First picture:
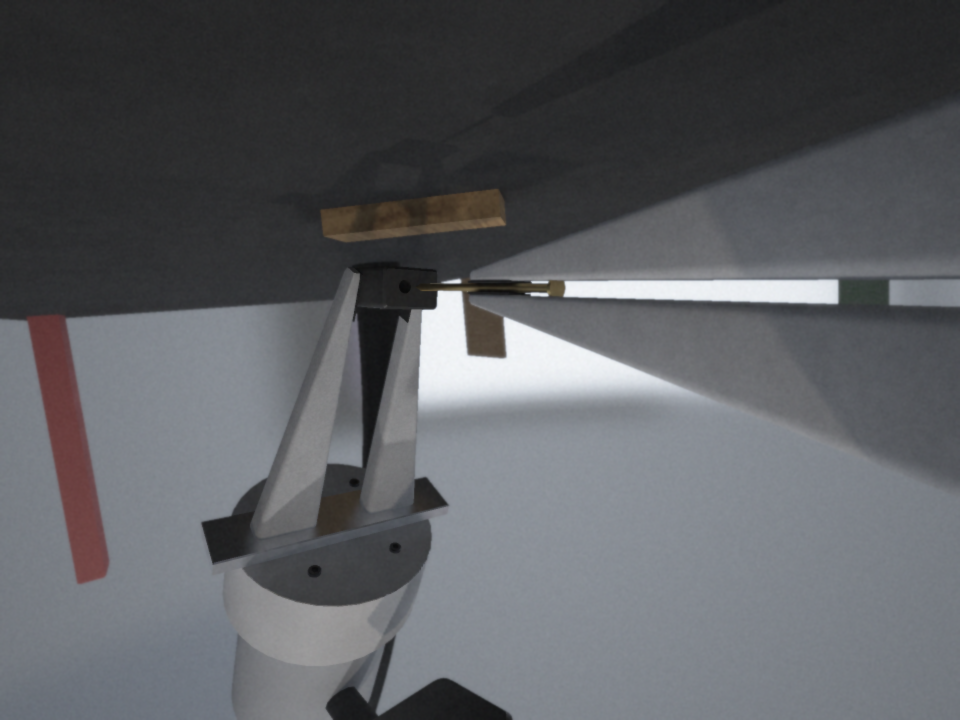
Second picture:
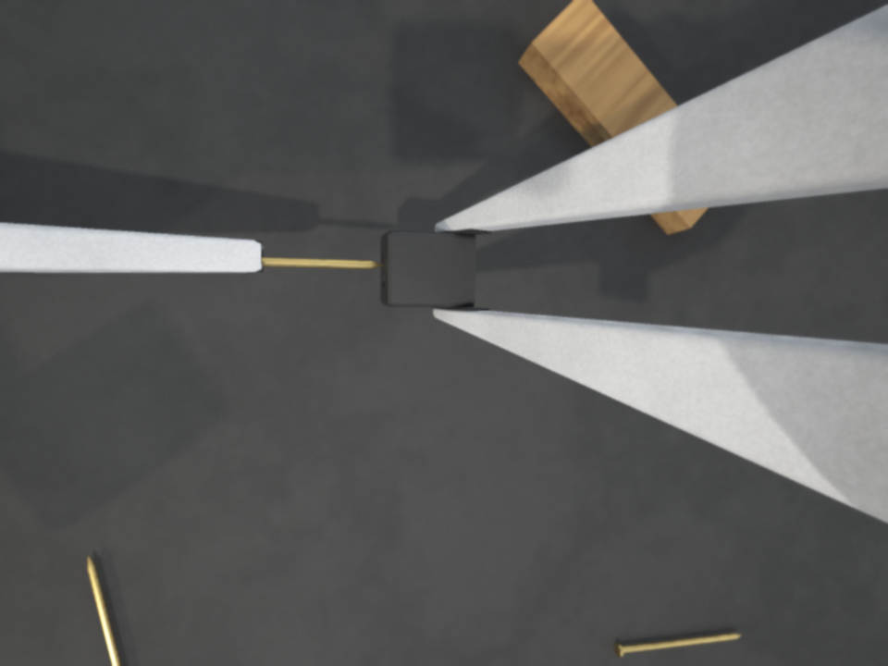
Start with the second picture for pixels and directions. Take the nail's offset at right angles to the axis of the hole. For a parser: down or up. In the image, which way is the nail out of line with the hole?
up

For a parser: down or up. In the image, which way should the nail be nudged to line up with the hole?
down

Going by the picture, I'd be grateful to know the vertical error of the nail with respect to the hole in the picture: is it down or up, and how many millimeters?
Up, 3.9 mm
